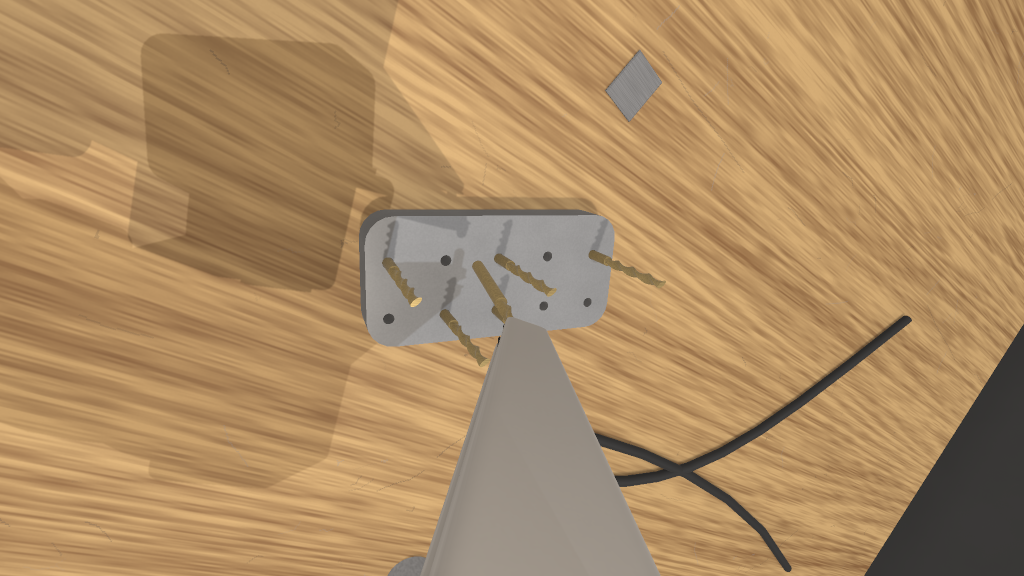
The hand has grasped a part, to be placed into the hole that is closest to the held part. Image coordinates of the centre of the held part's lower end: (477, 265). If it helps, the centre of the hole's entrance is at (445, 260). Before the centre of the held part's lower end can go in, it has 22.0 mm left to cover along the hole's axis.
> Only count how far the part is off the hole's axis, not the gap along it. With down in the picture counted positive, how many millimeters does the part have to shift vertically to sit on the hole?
3 mm
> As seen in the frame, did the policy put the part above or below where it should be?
Above
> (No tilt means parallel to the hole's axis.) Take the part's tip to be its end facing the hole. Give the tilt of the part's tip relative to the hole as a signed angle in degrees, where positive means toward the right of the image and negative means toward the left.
+4°
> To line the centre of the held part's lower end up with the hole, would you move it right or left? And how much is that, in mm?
Left, 5 mm
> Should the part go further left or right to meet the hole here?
left
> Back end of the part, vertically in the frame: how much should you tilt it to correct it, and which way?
10°, up
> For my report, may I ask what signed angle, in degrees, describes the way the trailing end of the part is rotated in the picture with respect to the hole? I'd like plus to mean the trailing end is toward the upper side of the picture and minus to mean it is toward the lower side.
-10°
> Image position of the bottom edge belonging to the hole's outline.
(446, 265)
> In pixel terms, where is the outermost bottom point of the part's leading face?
(477, 270)
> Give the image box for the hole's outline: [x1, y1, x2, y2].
[440, 255, 451, 265]
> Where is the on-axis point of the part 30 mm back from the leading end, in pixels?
(504, 308)
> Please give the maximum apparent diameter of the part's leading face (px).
12 px
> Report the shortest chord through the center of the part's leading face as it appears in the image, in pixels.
10 px
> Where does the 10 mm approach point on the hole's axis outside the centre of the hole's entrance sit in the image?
(453, 267)
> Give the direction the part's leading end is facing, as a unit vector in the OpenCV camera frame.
[-0.32, -0.45, 0.83]
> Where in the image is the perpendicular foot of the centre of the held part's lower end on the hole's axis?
(464, 276)
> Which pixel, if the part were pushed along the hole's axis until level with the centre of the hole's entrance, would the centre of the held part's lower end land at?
(457, 250)
